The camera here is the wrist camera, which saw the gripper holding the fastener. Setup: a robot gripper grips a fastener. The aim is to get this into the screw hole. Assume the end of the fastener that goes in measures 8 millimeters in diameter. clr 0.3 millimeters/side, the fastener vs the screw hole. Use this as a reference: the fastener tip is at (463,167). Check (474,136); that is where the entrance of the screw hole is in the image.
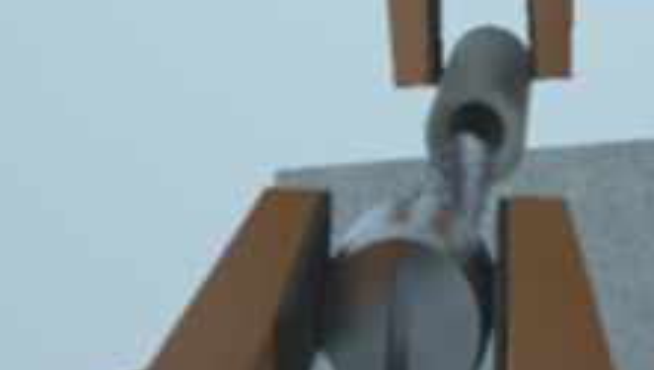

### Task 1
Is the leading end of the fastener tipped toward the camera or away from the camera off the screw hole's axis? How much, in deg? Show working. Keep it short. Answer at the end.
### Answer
Leading end at (463,167)
30 mm back along its center line: (416,282)
If it were straight, that would be at (424,331)
The difference has a component of 42.5 px toward the camera
At about 10.98 px/mm, that's 42.5 / 10.98 = 3.9 mm
Its back end leans asin(3.9 / 30) = 7° that way, so its leading end points away from the camera
=> away, 7°
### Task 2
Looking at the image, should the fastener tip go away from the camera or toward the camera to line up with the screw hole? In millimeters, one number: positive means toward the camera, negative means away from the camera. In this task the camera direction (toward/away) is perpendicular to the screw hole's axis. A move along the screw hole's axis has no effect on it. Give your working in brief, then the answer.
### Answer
Leading end at (463,167), screw hole at (474,136)
Gap along the axis ≈ 17.5 mm
Pushed straight in, it lands at (478,105)
Its miss has a component of 30.7 px toward the camera
Scale that way ≈ 7.04 px/mm
Offset = 30.7 / 7.04 = 4.4 mm
=> -4.4
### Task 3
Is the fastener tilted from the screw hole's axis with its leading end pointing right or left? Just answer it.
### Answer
right
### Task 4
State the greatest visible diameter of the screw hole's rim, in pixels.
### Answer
61 px
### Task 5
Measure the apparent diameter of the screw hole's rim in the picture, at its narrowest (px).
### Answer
58 px
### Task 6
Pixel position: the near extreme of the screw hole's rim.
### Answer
(481,107)
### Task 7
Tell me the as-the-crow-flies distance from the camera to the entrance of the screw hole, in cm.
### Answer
14.6 cm
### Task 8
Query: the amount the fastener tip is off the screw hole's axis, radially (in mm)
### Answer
4.4 mm
